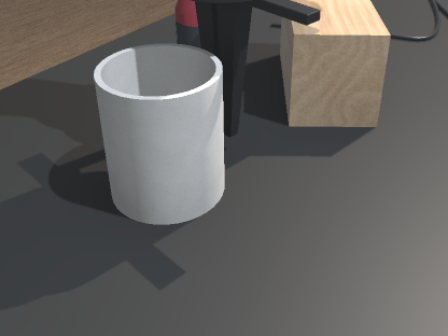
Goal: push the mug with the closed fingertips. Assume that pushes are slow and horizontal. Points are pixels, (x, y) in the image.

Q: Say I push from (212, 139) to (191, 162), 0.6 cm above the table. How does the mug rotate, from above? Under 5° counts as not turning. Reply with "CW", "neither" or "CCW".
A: CW
